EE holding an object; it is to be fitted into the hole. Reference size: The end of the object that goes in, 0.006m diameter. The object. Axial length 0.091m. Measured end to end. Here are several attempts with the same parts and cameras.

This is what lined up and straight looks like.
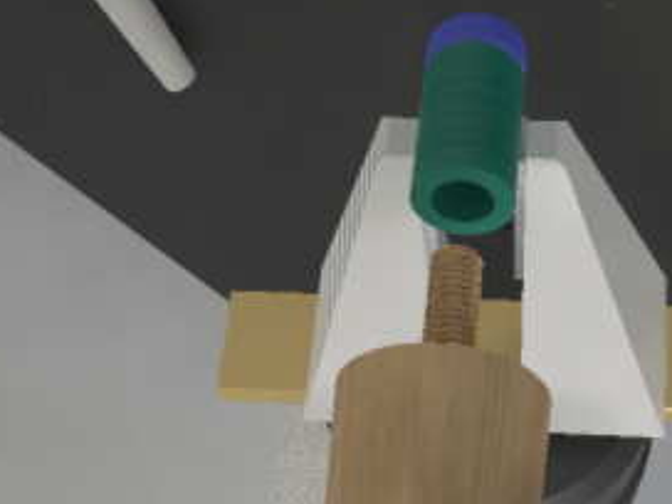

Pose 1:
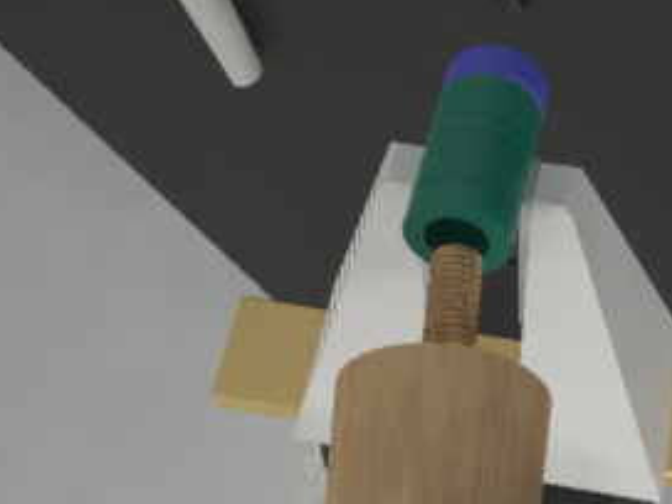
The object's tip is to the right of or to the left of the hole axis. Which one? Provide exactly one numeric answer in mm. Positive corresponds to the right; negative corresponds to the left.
+0.6

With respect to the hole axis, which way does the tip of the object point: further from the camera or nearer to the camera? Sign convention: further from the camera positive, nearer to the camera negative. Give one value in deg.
0.0

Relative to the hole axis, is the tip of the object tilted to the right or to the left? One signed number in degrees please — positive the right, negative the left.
-7.5
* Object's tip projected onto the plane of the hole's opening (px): (457, 255)
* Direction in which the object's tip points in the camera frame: [0.09, -0.90, 0.42]

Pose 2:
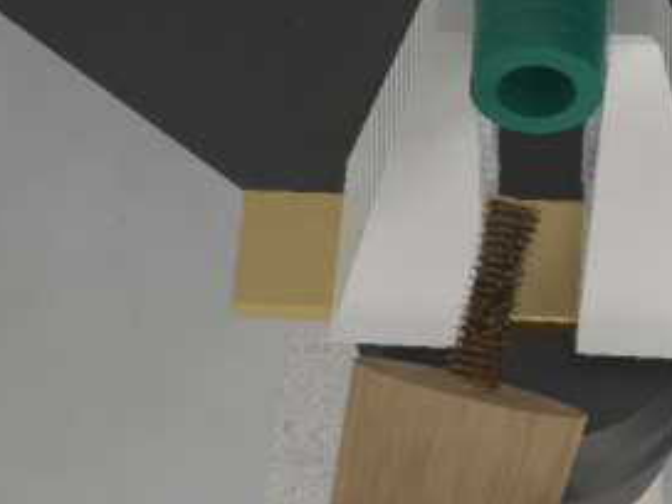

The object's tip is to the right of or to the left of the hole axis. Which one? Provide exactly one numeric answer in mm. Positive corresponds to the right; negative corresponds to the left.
-1.1

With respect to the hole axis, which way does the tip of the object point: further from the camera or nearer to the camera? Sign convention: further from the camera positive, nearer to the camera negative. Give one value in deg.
-26.9

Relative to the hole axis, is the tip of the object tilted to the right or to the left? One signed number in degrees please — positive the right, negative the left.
+9.7
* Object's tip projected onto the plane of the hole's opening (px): (522, 115)
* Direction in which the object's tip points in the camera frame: [0.23, -0.96, -0.16]

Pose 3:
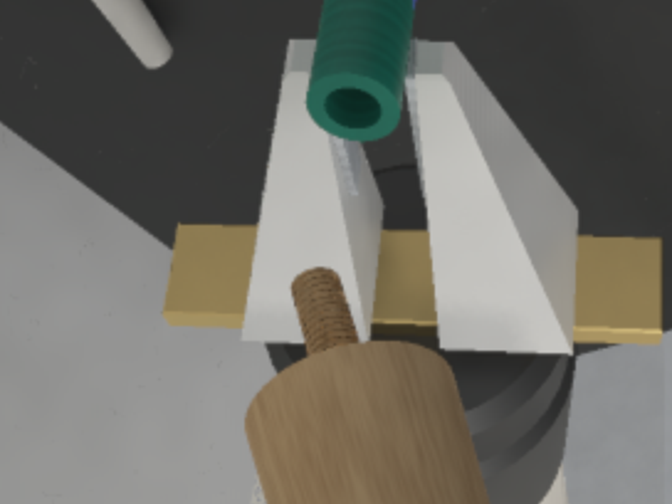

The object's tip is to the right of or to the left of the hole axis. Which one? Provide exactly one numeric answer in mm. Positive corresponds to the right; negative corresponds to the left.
-1.1

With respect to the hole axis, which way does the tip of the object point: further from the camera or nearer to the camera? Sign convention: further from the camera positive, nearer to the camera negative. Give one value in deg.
+9.7

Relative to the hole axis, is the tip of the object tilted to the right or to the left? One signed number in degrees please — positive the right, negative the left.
-19.7
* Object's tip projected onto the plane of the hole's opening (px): (347, 85)
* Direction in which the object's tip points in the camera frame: [-0.28, -0.83, 0.48]

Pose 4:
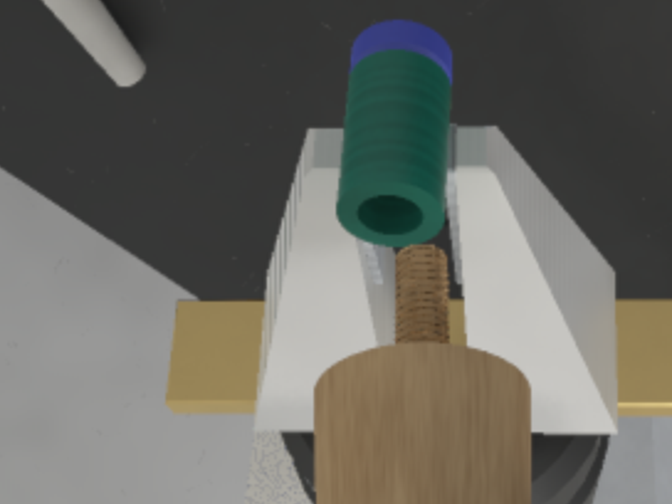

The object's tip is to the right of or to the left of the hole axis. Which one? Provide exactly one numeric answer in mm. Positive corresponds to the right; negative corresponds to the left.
+3.8

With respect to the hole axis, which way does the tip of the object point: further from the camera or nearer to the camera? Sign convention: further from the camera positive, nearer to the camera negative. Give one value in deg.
+1.5

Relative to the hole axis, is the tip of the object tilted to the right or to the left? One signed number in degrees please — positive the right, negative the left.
-3.3
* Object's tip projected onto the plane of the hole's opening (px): (423, 222)
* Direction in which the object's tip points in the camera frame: [-0.02, -0.91, 0.42]

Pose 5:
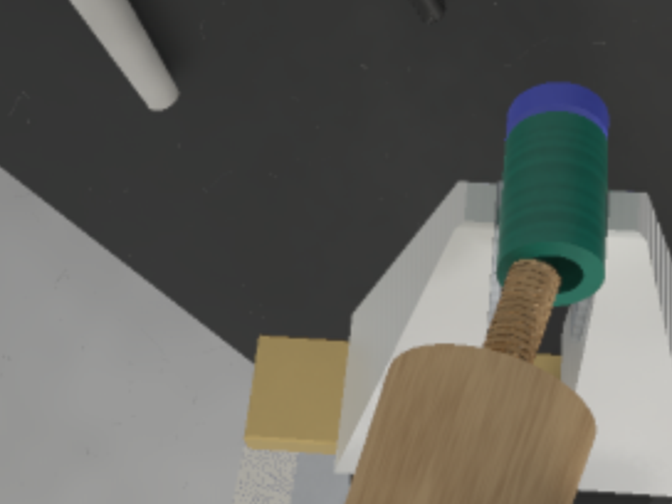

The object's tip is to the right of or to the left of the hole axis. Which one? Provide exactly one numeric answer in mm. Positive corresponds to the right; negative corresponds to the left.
-1.7

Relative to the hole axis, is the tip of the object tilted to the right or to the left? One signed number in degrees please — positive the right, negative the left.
+12.9
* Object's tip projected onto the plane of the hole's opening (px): (535, 269)
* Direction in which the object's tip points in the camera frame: [0.30, -0.86, 0.42]

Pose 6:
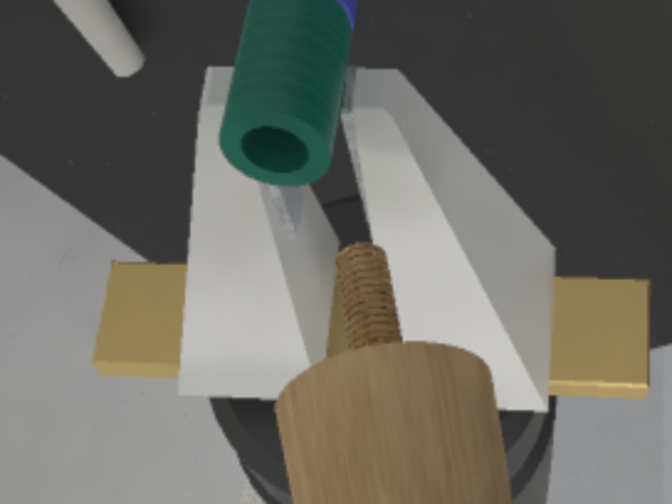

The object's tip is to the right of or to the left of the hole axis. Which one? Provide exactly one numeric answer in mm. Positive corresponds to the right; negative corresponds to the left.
+11.2

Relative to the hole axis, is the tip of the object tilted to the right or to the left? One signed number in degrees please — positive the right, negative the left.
-15.2
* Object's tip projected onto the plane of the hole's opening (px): (369, 193)
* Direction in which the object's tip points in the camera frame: [-0.18, -0.90, 0.39]
